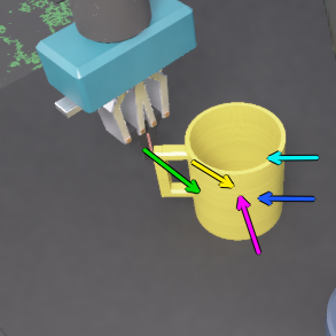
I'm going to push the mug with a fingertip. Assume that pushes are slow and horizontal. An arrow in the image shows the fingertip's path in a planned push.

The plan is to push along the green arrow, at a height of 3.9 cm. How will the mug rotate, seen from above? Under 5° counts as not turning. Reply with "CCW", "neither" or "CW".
CCW

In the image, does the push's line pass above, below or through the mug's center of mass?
Below it

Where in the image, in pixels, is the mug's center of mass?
(230, 178)

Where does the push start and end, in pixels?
From (144, 150) to (197, 190)
